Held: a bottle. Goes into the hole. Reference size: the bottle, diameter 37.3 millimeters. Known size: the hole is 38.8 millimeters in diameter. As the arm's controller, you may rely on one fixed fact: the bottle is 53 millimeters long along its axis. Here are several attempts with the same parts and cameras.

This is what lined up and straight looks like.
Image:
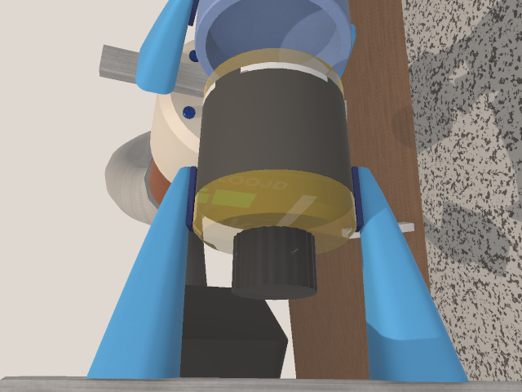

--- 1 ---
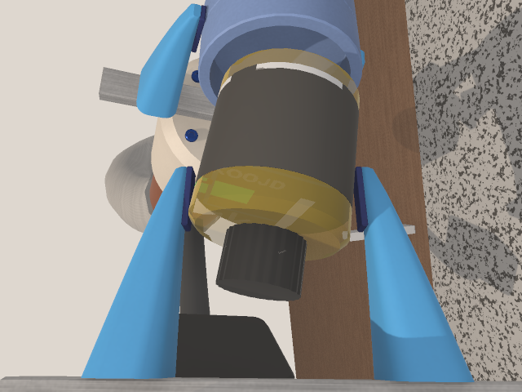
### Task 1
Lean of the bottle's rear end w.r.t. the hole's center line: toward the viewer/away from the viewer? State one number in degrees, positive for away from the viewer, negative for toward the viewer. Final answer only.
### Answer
-1

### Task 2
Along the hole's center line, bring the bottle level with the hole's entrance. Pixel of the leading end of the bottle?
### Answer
[289, 82]

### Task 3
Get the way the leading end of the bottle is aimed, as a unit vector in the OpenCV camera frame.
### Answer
[0.16, -0.90, 0.41]

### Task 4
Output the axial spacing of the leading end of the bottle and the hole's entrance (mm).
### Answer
4.6

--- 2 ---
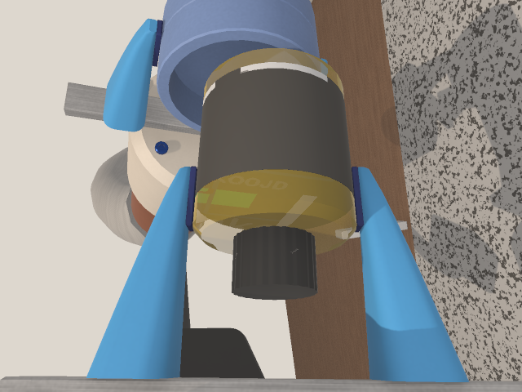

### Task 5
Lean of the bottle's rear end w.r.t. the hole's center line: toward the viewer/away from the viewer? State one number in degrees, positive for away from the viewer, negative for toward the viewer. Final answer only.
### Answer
0

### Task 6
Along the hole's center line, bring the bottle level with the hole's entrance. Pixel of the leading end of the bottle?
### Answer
[273, 91]

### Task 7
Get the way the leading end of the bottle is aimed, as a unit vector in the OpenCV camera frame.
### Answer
[0.01, -0.91, 0.41]

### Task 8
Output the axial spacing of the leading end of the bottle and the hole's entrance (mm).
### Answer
0.8

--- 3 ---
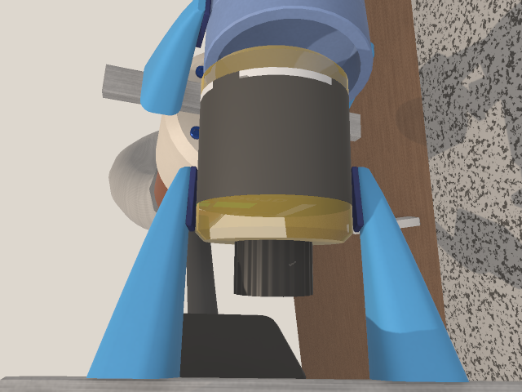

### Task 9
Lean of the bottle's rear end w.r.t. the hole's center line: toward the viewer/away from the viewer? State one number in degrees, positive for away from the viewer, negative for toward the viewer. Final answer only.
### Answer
13

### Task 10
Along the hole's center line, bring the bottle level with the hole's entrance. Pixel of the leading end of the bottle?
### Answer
[273, 68]

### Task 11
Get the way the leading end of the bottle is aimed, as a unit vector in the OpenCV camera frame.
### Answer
[0.01, -0.98, 0.18]

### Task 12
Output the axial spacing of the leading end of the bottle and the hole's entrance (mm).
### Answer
4.0
